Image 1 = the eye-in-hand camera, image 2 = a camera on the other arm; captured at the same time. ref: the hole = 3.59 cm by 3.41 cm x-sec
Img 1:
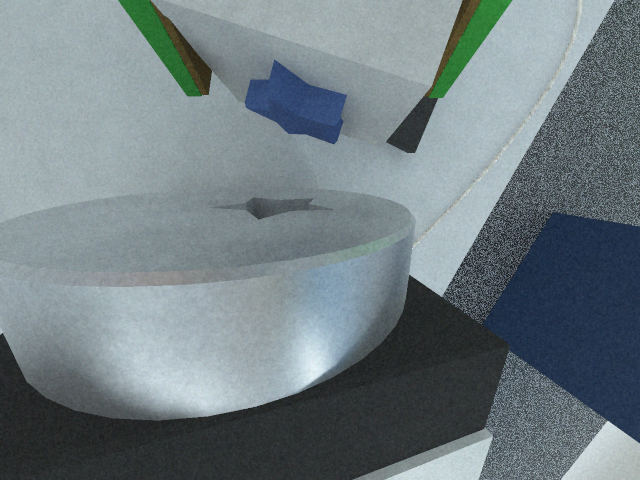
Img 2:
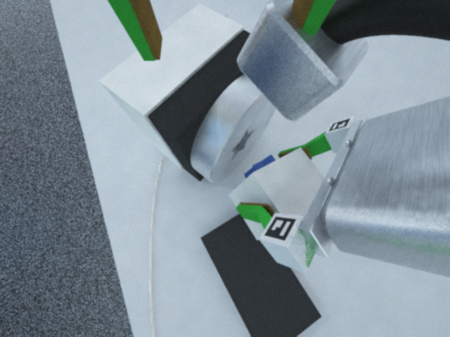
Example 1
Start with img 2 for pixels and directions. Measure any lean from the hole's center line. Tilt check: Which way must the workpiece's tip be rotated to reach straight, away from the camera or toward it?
The tip must be rotated 4° toward the camera.
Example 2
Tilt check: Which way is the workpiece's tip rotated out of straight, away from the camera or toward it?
The tip is rotated 4° away from the camera.
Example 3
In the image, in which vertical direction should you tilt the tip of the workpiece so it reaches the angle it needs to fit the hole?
Down
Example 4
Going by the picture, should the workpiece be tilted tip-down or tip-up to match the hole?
tip-down
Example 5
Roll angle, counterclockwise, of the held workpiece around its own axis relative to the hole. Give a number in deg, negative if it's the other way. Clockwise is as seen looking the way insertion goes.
-21
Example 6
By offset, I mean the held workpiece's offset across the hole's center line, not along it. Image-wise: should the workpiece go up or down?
Up
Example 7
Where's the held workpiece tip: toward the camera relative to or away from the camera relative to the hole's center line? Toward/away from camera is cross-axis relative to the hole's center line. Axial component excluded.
Toward
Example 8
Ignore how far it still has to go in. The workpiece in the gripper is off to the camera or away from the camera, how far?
To the camera, 3 mm.
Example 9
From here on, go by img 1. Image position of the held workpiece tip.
(294, 123)
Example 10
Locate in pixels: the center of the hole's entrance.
(275, 205)
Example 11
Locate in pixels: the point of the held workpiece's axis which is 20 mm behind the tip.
(316, 48)
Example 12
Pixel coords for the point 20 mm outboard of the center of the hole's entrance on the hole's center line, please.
(271, 132)
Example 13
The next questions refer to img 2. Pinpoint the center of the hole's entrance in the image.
(241, 144)
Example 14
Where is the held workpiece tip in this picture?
(258, 164)
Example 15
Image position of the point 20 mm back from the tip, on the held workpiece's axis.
(272, 184)
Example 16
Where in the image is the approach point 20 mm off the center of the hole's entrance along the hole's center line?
(260, 157)
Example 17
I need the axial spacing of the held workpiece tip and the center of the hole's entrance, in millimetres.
22
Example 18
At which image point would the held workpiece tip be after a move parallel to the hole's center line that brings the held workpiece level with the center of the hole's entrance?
(237, 149)
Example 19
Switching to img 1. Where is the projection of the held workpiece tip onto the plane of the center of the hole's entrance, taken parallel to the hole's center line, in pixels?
(296, 204)
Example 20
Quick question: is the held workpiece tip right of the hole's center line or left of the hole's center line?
Right
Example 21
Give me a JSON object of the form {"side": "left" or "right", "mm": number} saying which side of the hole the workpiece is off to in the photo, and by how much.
{"side": "right", "mm": 6}
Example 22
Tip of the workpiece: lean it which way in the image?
Right
